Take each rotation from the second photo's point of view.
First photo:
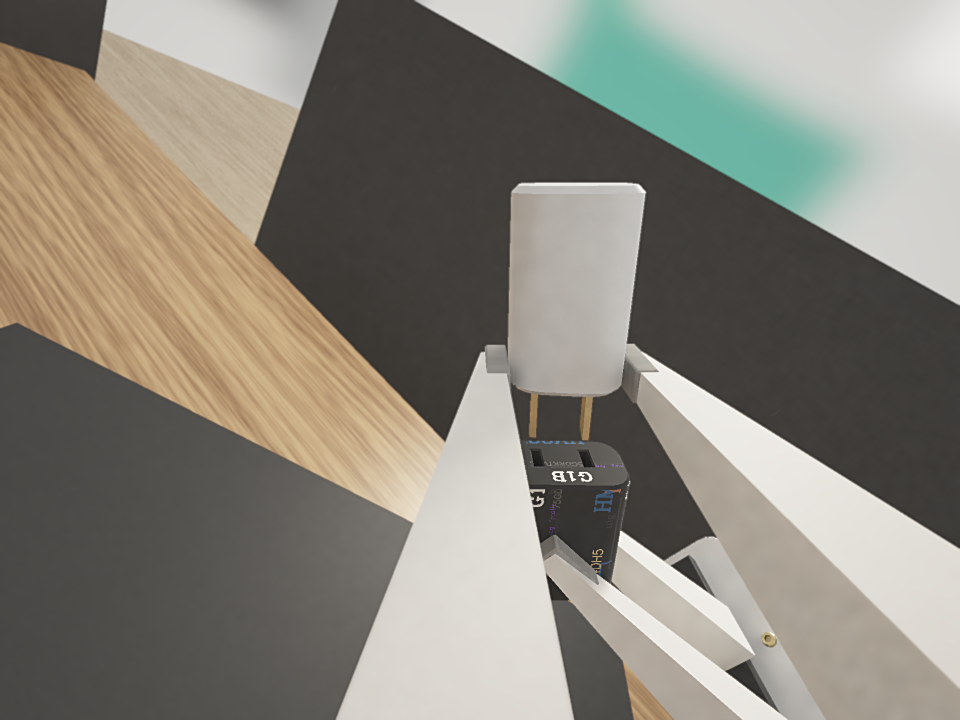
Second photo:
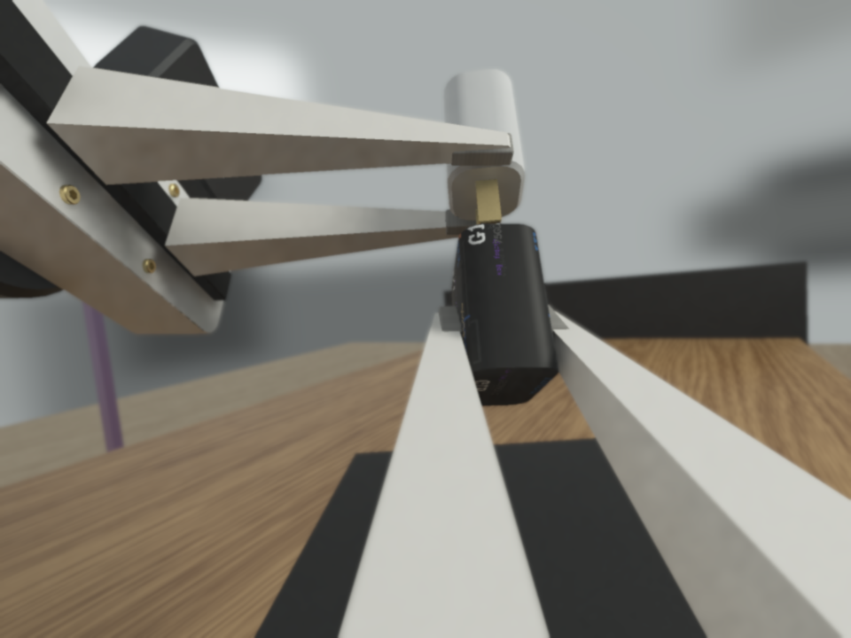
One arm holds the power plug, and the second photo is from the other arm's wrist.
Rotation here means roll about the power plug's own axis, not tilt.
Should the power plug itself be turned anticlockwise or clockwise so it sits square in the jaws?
Clockwise
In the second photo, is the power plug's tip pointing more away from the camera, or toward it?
Toward
